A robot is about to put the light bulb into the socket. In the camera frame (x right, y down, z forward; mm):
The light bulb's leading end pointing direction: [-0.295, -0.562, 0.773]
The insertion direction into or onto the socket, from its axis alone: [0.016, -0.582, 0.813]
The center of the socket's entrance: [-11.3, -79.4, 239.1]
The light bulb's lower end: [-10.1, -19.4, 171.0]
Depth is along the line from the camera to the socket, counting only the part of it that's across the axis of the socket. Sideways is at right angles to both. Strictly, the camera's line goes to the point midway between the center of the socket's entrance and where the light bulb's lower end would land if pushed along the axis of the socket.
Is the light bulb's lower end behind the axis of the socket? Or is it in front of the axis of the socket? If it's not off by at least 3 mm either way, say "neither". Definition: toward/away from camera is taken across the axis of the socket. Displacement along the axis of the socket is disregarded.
behind
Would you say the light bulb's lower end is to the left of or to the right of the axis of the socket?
right
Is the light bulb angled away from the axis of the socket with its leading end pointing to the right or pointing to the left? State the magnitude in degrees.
left, 18 degrees
